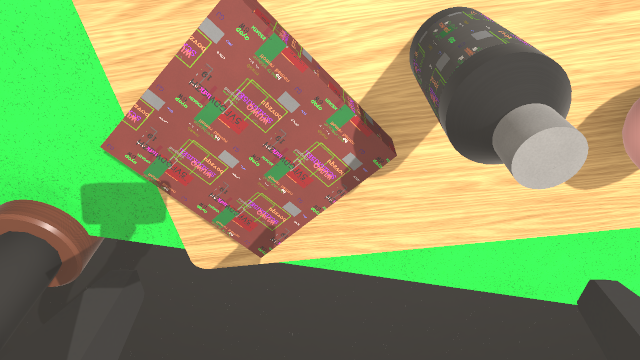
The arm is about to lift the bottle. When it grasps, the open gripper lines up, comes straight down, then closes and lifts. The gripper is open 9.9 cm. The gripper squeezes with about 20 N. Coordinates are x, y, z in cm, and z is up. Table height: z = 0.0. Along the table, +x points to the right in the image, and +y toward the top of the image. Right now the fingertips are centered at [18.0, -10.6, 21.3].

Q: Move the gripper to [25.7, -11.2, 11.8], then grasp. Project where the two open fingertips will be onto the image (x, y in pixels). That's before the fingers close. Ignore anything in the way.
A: [407, 121] and [638, 126]

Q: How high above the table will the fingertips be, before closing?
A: 11.8 cm

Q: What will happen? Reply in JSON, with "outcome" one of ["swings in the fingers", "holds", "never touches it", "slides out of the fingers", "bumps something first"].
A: {"outcome": "holds"}
